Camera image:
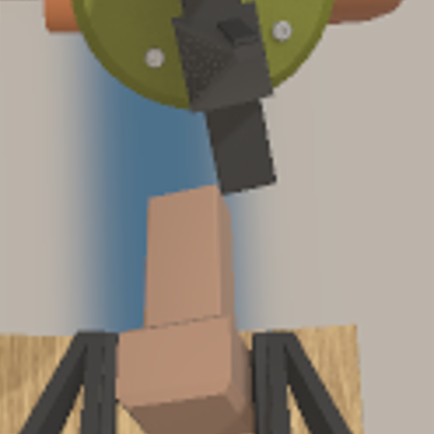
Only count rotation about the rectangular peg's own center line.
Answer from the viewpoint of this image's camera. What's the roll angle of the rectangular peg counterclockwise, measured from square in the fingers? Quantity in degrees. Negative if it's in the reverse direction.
18
